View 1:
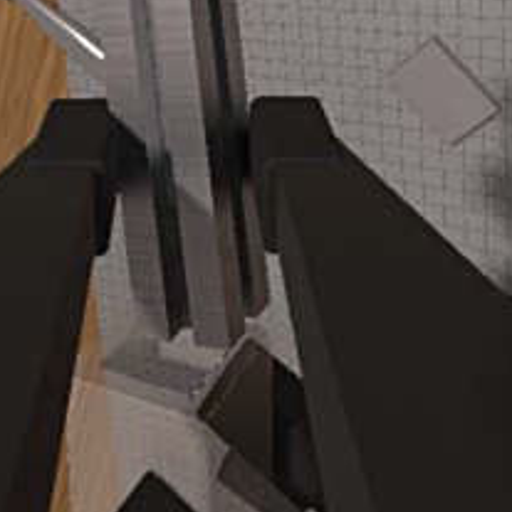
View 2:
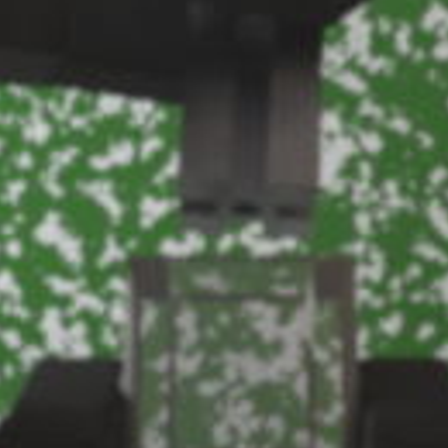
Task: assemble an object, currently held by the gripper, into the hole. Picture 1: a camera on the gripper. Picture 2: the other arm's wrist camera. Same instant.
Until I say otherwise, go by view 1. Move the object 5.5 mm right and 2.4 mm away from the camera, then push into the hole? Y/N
No. That move goes the wrong way. Tilt the object's rear end 5° right and 6° towards the camera, pivoting on its tip. Shift the object 5.5 mm left and 2.4 mm away from the camera. Then push it straight in.
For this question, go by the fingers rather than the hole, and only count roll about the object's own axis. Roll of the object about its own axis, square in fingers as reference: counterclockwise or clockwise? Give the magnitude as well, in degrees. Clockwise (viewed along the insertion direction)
clockwise, 28°
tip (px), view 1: [205, 318]
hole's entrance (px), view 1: [169, 350]
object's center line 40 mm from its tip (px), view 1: [174, 55]
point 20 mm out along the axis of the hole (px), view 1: [165, 227]
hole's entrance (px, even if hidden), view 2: [241, 279]
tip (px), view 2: [246, 209]
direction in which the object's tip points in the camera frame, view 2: [-0.05, 0.91, -0.40]
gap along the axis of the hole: 6.4 mm
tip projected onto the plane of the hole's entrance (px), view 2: [246, 266]
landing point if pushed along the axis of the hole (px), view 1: [206, 358]
